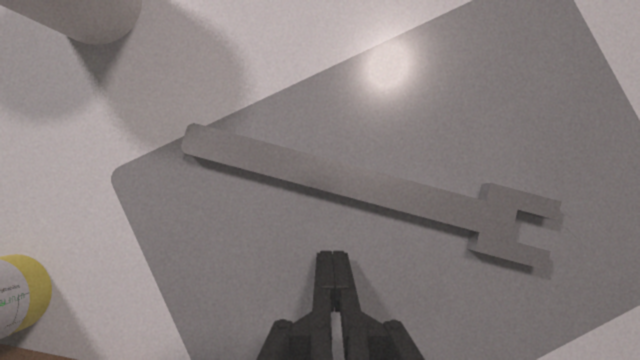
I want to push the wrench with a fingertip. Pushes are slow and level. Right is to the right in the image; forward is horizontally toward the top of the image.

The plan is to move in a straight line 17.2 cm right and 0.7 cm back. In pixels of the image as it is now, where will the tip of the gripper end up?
(627, 273)

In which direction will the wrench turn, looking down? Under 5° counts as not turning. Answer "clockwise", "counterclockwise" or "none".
none
